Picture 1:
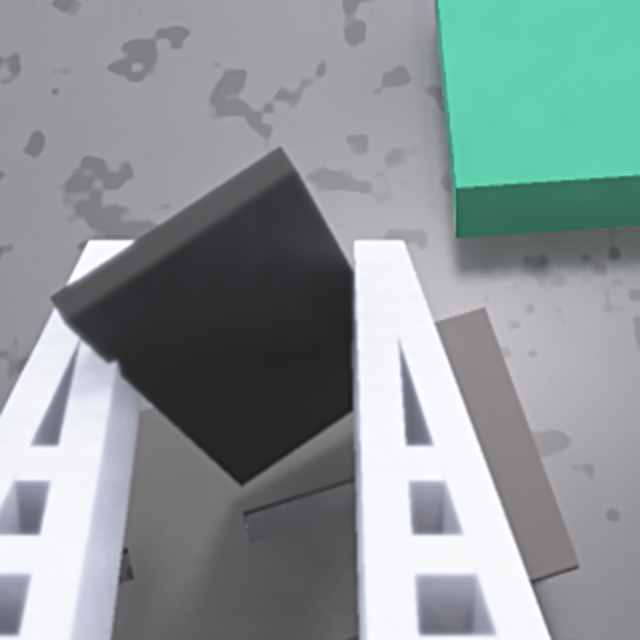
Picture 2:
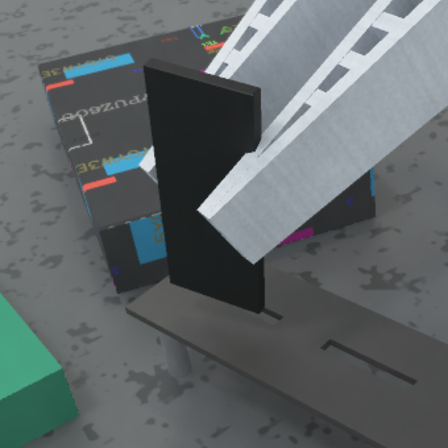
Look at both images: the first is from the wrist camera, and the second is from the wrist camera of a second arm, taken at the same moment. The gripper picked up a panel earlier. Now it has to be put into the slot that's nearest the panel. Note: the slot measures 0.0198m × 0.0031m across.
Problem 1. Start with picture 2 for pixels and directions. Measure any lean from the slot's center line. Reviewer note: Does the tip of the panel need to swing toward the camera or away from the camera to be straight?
The tip needs to swing 6.9° toward the camera.

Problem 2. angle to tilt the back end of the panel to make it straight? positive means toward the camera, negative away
-6.9°

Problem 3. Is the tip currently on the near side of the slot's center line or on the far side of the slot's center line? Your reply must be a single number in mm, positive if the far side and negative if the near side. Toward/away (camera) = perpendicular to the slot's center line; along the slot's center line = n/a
-4.1

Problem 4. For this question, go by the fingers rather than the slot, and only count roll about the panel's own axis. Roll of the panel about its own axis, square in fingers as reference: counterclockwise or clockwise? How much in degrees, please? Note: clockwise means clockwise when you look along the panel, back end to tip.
Counterclockwise, 31.1 degrees

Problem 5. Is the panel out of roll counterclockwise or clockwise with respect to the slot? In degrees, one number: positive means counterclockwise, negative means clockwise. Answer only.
14.8

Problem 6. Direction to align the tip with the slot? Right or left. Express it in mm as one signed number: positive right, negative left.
4.3

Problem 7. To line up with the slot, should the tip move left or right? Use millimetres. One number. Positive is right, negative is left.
4.3

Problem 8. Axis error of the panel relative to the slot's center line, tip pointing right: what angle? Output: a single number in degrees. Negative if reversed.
-5.2
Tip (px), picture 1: (320, 419)
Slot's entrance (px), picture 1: (345, 496)
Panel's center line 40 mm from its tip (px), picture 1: (202, 270)
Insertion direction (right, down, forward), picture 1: [0.07, 0.54, 0.84]
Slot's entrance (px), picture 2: (241, 303)
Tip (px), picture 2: (217, 295)
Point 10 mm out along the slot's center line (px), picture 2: (234, 262)
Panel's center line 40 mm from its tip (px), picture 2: (204, 116)
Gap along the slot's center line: 6.2 mm
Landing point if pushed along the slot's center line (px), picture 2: (222, 319)
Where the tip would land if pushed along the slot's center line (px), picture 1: (325, 439)
